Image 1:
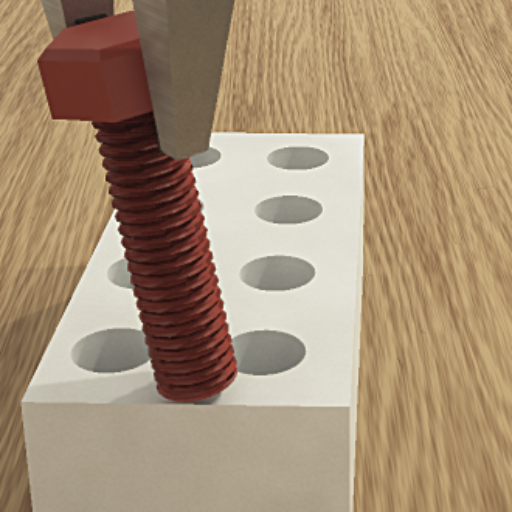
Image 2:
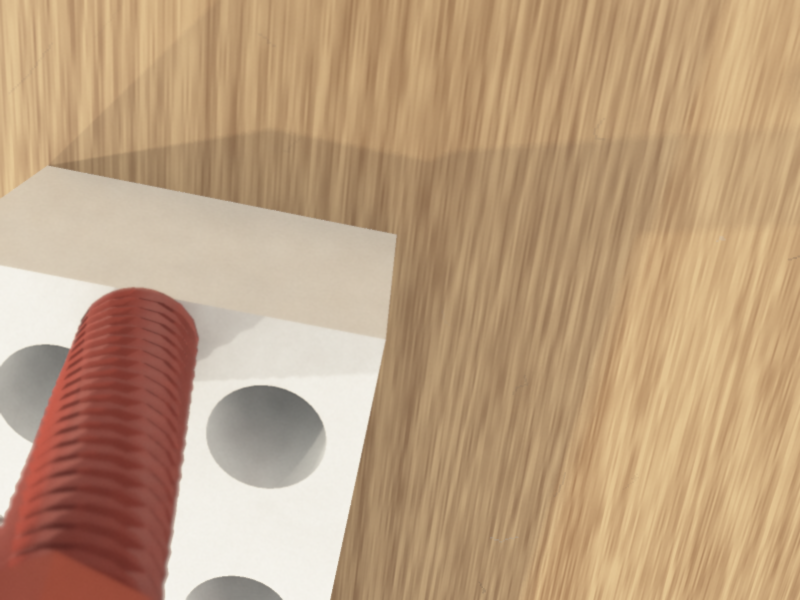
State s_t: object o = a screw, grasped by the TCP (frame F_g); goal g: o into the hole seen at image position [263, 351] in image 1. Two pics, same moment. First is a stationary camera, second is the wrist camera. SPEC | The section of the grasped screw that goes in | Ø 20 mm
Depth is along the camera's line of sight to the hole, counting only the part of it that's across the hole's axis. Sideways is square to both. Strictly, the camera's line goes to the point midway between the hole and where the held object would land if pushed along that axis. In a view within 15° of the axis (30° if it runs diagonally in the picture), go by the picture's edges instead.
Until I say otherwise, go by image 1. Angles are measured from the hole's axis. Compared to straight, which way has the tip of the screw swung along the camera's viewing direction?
Toward the camera
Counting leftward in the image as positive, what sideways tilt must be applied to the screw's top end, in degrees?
-9°
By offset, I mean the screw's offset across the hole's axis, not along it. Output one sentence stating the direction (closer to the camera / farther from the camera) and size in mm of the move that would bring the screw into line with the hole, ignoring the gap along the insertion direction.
Move it 14.1 mm farther from the camera.
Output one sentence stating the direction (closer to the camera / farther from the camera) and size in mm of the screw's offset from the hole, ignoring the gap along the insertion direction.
The screw is 14.1 mm closer to the camera.
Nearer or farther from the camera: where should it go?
farther
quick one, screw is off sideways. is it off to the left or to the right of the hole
to the left
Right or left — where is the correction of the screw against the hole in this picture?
Right
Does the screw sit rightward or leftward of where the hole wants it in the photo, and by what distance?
Leftward, 16.0 mm
